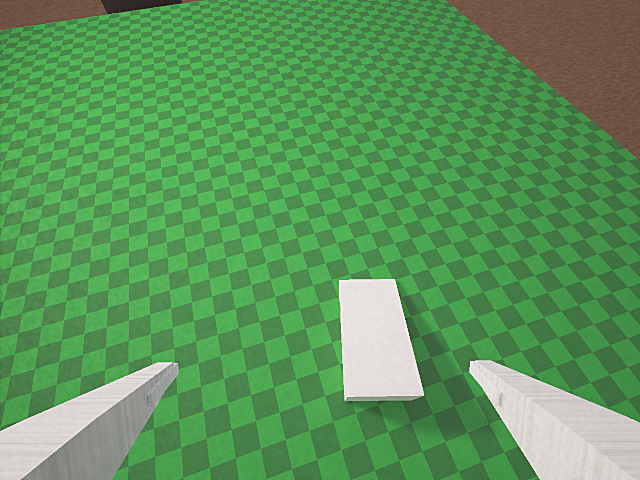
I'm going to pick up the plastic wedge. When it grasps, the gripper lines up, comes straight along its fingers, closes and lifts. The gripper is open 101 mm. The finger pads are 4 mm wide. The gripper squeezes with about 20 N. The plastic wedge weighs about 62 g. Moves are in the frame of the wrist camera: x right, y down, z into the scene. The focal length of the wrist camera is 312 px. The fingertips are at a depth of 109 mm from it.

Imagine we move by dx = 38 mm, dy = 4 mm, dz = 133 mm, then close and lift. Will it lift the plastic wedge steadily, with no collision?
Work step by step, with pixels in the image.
Open fingertips: (305, 302) and (436, 301)
Their height above the table: 7 mm
Way in: clear.
The fingers overlap it by 8 mm from their tips.
Width at the pads: 45 mm
Once gripped, the pads press on it head-on.
Weight: about 62 g
Center of mass: (375, 348)
The pads can hold that.
Answer: Yes.

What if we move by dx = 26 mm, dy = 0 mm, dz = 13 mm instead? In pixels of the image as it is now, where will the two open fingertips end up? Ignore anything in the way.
(261, 354) and (521, 352)

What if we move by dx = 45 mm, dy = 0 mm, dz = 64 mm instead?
(312, 320) and (495, 319)

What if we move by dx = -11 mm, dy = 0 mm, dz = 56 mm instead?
(205, 324) and (397, 323)
